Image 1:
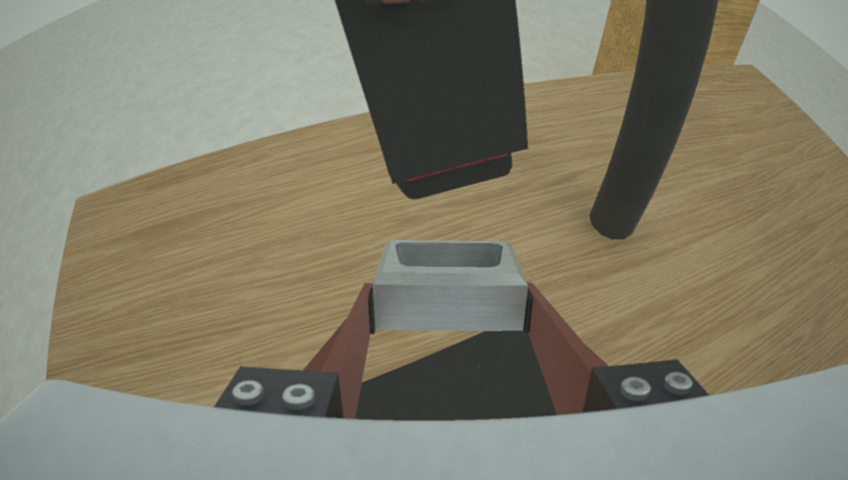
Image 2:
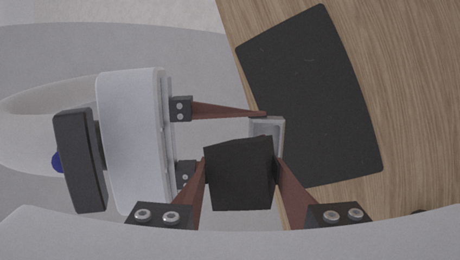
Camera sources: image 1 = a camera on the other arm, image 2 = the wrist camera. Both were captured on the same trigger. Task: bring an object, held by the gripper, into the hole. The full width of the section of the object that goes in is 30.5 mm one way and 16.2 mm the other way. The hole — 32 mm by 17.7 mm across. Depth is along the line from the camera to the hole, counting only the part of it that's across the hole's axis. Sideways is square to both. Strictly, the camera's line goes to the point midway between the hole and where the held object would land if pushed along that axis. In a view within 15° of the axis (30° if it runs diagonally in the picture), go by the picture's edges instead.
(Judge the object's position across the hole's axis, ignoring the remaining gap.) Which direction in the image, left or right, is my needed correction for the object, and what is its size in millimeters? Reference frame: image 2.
Right, 11 mm

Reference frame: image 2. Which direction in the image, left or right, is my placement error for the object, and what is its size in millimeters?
Left, 11 mm

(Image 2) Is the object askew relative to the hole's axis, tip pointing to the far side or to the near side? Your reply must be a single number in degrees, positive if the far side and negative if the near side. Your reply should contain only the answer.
17

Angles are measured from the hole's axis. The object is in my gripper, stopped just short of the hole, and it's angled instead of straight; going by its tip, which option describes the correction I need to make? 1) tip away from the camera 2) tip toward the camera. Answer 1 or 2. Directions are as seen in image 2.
2

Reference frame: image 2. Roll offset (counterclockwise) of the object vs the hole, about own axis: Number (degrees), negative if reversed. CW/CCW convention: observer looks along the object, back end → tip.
11

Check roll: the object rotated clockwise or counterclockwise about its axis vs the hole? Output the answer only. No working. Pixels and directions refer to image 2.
counterclockwise

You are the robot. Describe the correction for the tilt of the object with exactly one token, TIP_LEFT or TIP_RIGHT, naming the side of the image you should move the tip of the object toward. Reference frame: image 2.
TIP_LEFT

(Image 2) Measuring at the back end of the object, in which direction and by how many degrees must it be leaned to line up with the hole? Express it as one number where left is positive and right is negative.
-11°

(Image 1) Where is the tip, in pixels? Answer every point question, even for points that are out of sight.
(453, 172)

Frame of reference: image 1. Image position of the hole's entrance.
(449, 254)

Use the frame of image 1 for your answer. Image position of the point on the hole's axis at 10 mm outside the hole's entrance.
(450, 220)

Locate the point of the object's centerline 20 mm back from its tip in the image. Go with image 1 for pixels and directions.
(438, 94)

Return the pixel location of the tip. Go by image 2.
(257, 156)

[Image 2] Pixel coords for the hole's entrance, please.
(268, 144)

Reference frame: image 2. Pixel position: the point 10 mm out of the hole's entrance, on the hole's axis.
(270, 148)

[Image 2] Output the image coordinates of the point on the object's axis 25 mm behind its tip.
(250, 164)

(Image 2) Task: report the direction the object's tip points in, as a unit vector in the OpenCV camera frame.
[0.28, -0.06, 0.96]

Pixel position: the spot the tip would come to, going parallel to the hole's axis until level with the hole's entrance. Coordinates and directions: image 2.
(253, 144)

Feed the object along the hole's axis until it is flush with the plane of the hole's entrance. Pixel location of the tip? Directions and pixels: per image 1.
(451, 271)

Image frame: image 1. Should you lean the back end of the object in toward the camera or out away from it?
away

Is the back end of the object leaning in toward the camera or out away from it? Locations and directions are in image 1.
toward

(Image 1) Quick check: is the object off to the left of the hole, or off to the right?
It's off to the right.

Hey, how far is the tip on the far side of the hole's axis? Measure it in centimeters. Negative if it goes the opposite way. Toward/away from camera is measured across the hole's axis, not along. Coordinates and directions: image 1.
-1.2

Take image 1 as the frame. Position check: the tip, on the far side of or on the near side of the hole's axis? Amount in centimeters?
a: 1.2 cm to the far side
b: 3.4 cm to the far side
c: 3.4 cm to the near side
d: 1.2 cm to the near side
d
